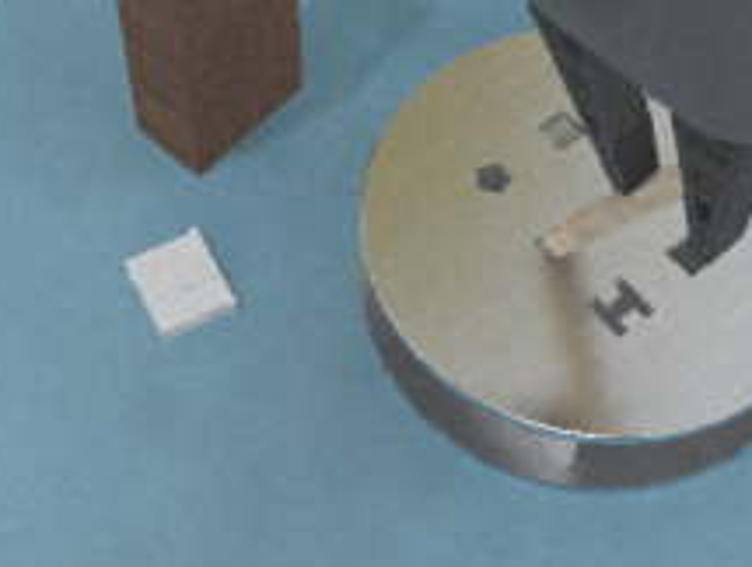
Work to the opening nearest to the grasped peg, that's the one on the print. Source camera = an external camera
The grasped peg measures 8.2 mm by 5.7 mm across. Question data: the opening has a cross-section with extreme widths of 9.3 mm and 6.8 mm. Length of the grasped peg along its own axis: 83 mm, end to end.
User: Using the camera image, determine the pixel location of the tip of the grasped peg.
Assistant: (561, 238)
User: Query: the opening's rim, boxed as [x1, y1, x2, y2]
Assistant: [531, 221, 579, 260]
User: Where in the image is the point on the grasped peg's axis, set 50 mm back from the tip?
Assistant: (640, 198)
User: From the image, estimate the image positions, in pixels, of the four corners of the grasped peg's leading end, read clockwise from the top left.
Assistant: (541, 239), (565, 218), (580, 236), (557, 257)
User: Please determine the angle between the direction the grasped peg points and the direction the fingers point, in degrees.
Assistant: 34.9°
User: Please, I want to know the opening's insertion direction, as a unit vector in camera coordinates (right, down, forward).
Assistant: [0.01, 0.57, 0.82]
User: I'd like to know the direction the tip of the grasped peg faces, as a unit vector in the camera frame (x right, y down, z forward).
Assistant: [-0.22, 0.23, 0.95]
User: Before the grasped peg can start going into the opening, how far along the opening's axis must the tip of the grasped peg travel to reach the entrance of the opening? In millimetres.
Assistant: 4.6 mm
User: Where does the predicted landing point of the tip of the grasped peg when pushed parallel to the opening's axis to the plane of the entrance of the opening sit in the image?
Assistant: (559, 247)
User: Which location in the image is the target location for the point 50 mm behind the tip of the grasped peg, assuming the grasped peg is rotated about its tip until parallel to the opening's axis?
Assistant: (581, 118)
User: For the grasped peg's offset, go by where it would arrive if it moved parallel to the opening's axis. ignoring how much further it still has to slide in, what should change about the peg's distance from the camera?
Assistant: make it farther
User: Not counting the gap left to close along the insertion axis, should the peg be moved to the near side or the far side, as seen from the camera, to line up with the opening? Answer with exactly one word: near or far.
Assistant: far
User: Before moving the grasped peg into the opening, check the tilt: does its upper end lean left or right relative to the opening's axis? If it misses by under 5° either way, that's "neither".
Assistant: Right
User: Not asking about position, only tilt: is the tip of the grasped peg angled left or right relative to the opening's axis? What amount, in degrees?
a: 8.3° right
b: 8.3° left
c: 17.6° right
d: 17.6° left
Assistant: d
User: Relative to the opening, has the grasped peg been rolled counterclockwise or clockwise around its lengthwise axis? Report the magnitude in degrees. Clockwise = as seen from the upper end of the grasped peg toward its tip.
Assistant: Can't tell exactly from this view: somewhere between 1.0° counterclockwise and 30.0° counterclockwise. A closer look or another angle would help.
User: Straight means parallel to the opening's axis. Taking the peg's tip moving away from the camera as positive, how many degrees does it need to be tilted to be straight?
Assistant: -18.0°
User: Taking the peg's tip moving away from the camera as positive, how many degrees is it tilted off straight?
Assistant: 18.0°
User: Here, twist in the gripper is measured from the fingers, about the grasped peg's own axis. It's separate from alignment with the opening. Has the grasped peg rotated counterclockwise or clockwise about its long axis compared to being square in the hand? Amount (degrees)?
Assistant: Hard to tell from this view: somewhere between 11.0° clockwise and 18.0° counterclockwise. A closer look or another angle would help.
